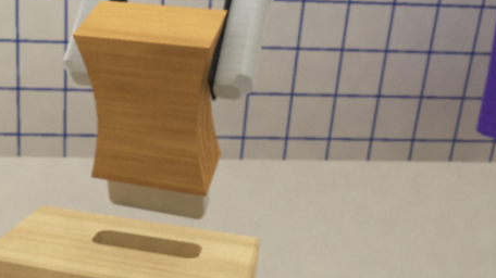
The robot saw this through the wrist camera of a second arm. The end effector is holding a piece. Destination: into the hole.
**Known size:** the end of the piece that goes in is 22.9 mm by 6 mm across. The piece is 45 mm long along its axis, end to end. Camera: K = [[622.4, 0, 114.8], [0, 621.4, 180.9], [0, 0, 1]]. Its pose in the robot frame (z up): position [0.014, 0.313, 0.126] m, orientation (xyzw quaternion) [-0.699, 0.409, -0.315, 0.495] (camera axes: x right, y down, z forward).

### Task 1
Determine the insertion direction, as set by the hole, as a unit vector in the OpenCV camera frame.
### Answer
[-0.04, 0.95, 0.31]
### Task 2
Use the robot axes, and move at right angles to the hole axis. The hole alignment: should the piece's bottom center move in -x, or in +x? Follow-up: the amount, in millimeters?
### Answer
0.4 mm -x
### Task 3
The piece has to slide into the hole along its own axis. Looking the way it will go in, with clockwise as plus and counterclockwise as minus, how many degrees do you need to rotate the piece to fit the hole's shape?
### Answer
-2°
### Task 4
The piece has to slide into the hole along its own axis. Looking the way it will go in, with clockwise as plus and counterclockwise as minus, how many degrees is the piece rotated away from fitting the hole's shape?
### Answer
+2°
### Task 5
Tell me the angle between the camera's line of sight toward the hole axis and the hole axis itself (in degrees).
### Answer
66
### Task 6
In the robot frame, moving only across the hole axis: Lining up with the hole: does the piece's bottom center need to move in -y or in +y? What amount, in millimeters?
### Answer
2.2 mm +y
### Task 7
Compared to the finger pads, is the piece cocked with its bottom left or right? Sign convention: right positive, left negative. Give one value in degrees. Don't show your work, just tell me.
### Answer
-1
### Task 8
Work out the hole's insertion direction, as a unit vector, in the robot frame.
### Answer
[0.00, 0.00, -1.00]
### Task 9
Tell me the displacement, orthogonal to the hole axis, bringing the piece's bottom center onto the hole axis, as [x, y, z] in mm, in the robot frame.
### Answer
[-0.4, 2.2, 0.0]
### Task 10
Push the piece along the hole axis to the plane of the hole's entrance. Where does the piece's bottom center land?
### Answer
(155, 245)
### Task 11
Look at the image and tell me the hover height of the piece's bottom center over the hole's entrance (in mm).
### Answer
10.5
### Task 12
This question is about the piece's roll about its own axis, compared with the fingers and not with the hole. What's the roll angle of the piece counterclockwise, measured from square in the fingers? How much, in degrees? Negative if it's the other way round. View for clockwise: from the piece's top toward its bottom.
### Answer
0
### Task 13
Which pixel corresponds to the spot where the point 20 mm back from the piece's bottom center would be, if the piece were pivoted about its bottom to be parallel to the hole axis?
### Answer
(163, 119)
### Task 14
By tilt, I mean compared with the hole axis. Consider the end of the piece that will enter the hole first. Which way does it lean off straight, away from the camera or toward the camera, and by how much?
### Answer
Away from the camera, 22°
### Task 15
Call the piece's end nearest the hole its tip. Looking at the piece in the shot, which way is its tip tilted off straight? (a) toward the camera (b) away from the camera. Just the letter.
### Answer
b
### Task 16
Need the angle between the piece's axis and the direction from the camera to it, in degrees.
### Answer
48
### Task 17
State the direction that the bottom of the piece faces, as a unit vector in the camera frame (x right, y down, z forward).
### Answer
[0.08, 0.76, 0.64]
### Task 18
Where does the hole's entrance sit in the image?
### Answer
(146, 243)
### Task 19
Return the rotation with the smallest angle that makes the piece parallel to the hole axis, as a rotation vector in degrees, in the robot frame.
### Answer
[-5, 22, 0]
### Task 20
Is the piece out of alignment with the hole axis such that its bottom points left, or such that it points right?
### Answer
Right
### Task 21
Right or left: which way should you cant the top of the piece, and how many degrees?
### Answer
Right, 5 degrees
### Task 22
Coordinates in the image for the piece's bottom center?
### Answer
(158, 203)
